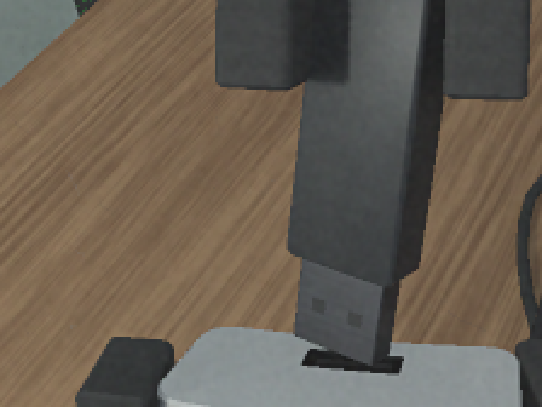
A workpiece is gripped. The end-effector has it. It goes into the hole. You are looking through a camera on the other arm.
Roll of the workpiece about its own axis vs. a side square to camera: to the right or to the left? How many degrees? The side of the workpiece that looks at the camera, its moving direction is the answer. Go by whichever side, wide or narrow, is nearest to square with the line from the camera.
Left, 29°
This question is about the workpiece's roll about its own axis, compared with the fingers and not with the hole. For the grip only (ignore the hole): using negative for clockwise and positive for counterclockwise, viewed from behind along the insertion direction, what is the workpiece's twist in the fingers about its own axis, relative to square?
-21°
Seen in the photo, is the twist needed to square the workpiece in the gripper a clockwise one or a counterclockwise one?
It's a counterclockwise twist.
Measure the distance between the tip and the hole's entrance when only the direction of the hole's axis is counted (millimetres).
1 mm
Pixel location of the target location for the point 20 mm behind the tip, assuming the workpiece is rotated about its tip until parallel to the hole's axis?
[340, 199]
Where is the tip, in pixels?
[340, 345]
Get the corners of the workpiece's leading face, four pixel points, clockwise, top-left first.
[292, 335], [311, 324], [390, 354], [372, 368]
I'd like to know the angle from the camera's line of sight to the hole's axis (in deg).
62°
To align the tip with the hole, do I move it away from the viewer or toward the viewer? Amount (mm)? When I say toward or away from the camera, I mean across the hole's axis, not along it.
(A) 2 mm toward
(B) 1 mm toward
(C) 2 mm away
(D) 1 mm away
A
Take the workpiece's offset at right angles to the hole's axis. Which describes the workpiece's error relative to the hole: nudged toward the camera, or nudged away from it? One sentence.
It's nudged away from the camera.
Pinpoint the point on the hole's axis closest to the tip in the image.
[352, 352]
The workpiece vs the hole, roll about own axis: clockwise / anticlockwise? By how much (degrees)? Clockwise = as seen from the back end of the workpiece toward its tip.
Clockwise, 21°
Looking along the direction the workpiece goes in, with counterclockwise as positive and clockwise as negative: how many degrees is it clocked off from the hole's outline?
-21°
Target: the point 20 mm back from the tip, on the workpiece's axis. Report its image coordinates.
[359, 202]
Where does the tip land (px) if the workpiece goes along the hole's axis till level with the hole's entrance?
[340, 354]
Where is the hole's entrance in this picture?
[352, 361]
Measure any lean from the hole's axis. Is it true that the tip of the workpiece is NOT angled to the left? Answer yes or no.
no
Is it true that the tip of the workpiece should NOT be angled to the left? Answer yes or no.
yes
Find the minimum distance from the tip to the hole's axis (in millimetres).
3 mm
